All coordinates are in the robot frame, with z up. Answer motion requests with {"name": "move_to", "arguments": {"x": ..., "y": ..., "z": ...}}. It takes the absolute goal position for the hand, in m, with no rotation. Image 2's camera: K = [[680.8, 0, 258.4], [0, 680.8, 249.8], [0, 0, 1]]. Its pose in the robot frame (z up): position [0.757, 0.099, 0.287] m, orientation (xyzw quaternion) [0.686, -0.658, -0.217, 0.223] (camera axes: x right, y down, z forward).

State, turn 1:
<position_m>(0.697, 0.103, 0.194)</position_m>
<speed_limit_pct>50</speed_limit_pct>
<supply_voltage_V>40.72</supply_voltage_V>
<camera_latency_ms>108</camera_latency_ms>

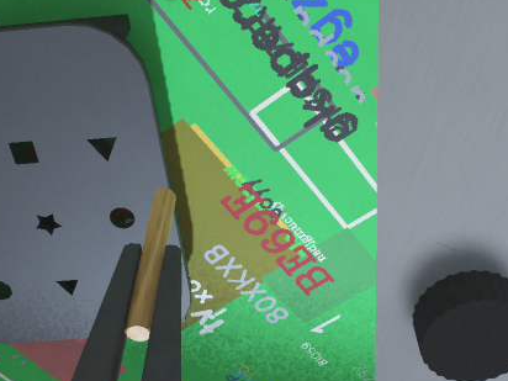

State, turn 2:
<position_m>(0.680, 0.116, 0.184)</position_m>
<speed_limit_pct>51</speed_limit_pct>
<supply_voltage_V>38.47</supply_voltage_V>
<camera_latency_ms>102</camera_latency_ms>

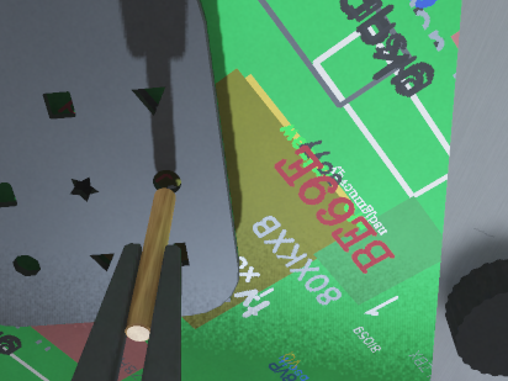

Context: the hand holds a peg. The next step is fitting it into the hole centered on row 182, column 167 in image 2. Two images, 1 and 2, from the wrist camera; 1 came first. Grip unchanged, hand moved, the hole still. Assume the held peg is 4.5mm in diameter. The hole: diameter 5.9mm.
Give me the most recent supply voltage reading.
38.47 V
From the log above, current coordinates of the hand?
(0.680, 0.116, 0.184)
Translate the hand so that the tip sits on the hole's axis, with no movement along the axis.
{"name": "move_to", "arguments": {"x": 0.681, "y": 0.116, "z": 0.184}}
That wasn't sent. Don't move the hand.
{"name": "move_to", "arguments": {"x": 0.680, "y": 0.116, "z": 0.184}}
